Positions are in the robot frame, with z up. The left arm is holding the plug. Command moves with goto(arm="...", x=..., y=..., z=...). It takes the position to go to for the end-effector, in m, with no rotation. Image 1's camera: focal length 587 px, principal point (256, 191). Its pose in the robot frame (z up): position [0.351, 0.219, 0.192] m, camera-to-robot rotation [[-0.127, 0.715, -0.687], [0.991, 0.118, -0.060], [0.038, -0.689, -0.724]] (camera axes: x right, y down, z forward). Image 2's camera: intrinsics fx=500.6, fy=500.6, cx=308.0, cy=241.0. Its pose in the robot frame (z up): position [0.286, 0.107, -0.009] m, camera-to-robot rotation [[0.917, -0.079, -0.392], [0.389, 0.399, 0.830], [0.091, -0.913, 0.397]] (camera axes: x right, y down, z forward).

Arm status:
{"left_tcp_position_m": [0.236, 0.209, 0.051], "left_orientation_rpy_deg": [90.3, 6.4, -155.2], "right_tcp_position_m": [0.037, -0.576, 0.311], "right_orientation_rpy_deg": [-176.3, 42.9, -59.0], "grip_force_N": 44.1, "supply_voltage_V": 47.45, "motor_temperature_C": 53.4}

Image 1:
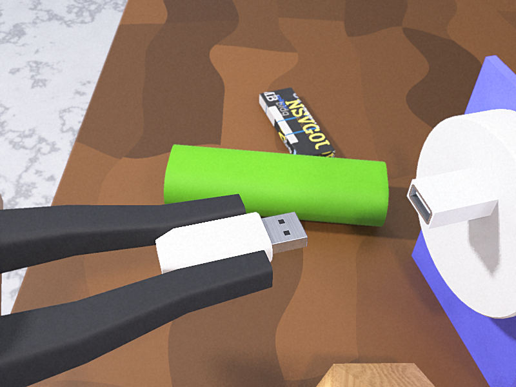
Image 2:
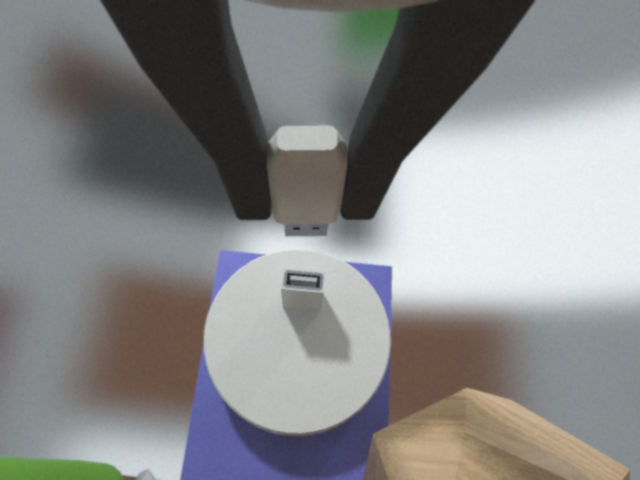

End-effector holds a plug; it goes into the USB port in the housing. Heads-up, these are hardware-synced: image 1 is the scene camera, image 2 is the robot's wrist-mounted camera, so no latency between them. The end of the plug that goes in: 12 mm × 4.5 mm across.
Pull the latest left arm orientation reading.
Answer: [90.3, 6.4, -155.2]
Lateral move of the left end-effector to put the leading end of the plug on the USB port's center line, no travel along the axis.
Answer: goto(arm="left", x=0.236, y=0.209, z=0.050)
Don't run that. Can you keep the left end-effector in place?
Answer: goto(arm="left", x=0.236, y=0.209, z=0.051)
